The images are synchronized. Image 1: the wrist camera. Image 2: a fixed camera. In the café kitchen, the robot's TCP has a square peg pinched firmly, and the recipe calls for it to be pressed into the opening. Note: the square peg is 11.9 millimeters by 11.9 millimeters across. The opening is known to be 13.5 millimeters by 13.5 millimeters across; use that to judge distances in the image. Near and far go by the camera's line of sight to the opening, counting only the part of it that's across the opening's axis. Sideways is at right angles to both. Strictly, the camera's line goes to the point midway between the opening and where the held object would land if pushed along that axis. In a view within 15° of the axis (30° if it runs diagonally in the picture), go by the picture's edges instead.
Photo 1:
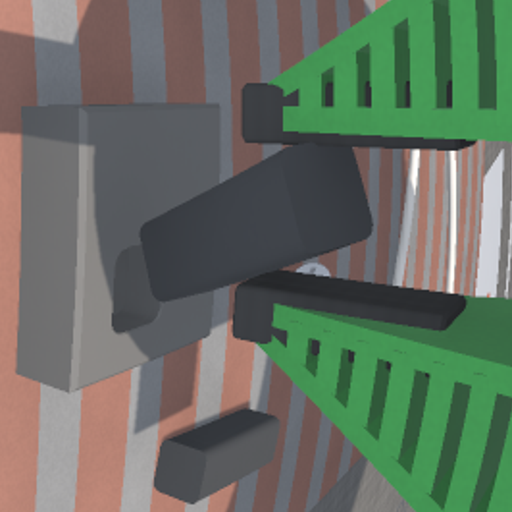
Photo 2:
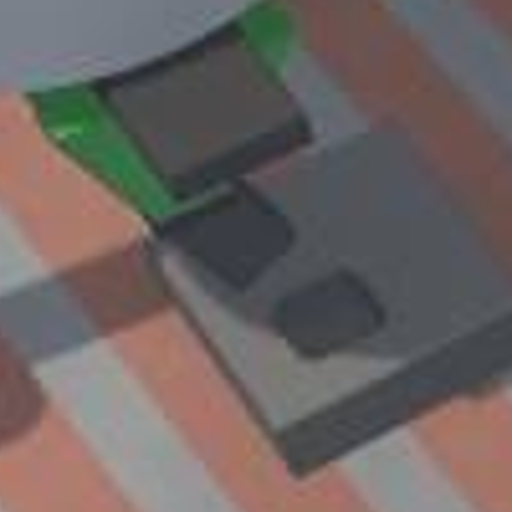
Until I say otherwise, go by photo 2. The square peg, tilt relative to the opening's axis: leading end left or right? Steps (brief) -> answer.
Leading end at (258, 250)
10 mm back along its center line: (206, 207)
If it were straight, that would be at (241, 204)
The difference has a component of 34.2 px left
At about 7.59 px/mm, that's 34.2 / 7.59 = 4.5 mm
Its rear end leans asin(4.5 / 10) = 27° that way, so its leading end points right
Answer: Right
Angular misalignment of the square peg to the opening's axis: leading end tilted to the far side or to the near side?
Near side
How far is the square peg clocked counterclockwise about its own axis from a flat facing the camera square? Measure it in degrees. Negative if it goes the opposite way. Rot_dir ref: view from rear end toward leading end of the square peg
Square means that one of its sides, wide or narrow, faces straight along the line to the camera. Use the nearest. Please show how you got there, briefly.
Across its leading end, its midline runs from (228, 280) to (289, 220)
Square to the camera, that would run from (229, 282) to (288, 219)
So it's rolled about 7° clockwise
Answer: -7
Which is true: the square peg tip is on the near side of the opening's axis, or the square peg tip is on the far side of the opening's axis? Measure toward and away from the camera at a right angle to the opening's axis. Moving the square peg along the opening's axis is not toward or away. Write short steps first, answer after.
Photo 2: leading end at (258, 250), opening at (328, 313)
Photo 1: leading end at (179, 256), opening at (140, 287)
Let g be the gap along the axis, d the offset away from photo 2's camera, and s the offset to the right in photo 2
s ≈ -5.9 mm
In photo 2 it looks 11.2 mm out along the axis: 0.65 g + 0.76 d + 0.01 s = 11.2
In photo 1 it looks 4.8 mm out along the axis: 0.82 g - 0.05 d + 0.57 s = 4.8
Solving: g = 10.3 mm, d = 6.0 mm
Answer: Far side
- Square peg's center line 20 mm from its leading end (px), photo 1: (258, 224)
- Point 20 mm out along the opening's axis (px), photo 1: (247, 308)
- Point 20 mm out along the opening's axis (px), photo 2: (296, 223)
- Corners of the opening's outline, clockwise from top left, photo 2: (262, 305), (349, 262), (393, 322), (306, 366)
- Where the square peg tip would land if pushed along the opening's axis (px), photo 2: (275, 296)
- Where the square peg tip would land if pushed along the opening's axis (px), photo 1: (125, 247)
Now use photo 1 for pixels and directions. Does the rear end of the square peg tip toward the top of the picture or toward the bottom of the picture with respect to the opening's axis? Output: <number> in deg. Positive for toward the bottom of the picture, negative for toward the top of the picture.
-15
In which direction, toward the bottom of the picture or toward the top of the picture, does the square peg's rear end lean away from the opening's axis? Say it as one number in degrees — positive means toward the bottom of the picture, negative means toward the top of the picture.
-15
